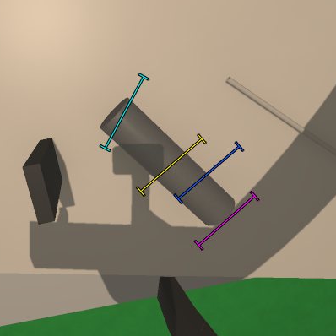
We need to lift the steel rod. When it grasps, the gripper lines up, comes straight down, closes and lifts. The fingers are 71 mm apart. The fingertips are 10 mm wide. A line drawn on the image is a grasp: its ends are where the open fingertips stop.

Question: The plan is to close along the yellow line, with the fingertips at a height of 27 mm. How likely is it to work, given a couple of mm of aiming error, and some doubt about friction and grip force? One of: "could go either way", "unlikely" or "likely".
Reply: unlikely
